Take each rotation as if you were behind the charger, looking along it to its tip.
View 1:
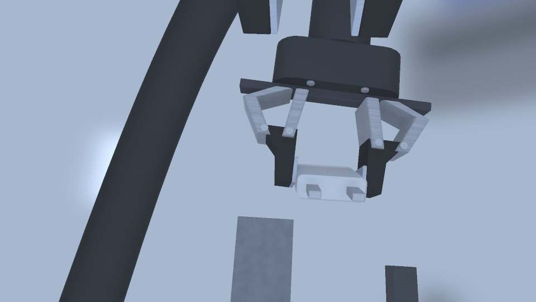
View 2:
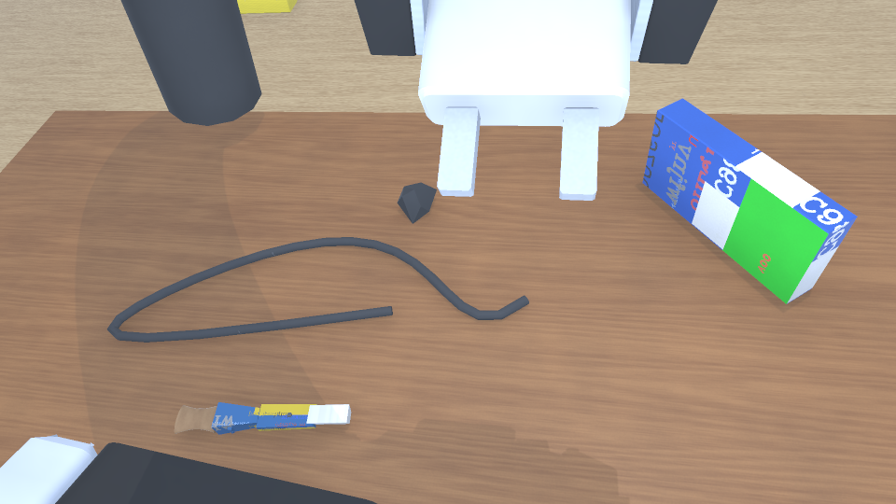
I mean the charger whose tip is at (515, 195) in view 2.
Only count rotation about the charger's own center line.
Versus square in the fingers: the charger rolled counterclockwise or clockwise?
Clockwise
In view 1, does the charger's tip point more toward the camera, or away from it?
Toward
